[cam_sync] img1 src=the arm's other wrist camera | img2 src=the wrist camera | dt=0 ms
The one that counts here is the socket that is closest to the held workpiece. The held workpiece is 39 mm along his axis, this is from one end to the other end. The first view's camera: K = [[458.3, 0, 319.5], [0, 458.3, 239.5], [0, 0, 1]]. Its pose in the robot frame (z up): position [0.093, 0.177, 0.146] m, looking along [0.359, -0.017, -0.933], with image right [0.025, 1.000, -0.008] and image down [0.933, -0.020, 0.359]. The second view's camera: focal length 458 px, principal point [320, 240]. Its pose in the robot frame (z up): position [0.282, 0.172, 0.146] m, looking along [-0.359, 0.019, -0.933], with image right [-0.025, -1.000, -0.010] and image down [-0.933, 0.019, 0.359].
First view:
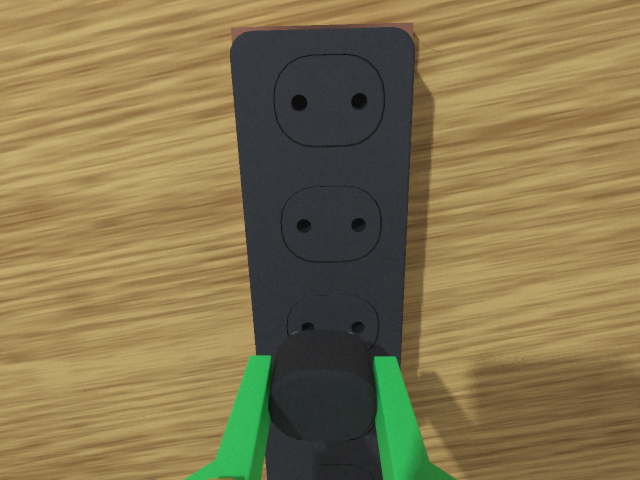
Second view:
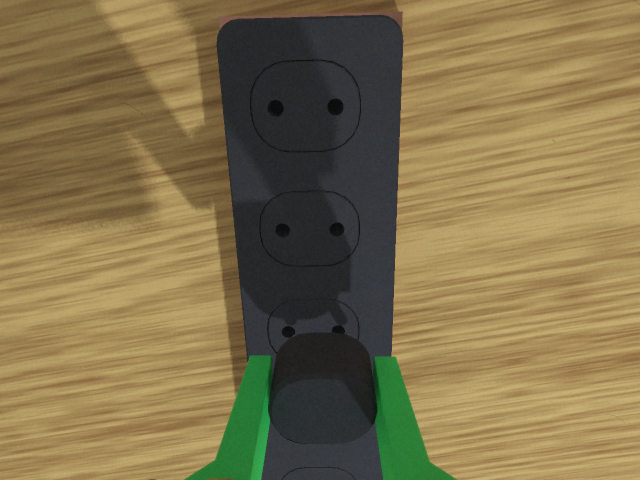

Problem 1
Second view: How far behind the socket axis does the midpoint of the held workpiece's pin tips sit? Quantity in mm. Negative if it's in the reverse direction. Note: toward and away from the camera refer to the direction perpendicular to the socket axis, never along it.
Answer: 0
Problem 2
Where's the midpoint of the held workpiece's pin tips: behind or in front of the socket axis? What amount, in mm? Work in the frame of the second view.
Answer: 0 mm
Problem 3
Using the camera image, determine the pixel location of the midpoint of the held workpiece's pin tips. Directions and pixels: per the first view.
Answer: [322, 335]
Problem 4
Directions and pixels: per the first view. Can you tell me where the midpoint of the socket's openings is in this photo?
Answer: [332, 327]
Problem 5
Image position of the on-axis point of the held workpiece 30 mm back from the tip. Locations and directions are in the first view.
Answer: [322, 389]
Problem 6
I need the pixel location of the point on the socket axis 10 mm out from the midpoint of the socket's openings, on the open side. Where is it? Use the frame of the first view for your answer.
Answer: [333, 342]
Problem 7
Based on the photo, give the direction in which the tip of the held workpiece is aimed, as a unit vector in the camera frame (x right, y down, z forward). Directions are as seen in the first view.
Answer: [0.01, -0.36, 0.93]
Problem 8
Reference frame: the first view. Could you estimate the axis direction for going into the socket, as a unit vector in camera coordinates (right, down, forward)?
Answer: [0.01, -0.36, 0.93]
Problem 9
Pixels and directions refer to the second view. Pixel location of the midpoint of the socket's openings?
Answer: [313, 331]
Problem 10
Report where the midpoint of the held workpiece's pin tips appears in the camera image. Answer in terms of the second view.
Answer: [323, 338]
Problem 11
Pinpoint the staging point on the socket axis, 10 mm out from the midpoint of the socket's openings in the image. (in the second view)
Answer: [312, 346]
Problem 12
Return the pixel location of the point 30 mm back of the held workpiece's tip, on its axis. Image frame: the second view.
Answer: [322, 392]
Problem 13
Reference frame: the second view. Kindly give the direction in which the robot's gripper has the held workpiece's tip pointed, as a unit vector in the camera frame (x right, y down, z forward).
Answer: [0.01, -0.36, 0.93]
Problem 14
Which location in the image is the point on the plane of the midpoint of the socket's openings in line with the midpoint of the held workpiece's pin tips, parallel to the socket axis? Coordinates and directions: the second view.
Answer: [323, 330]
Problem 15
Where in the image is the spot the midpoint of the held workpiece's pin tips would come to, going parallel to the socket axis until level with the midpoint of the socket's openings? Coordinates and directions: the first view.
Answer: [322, 328]
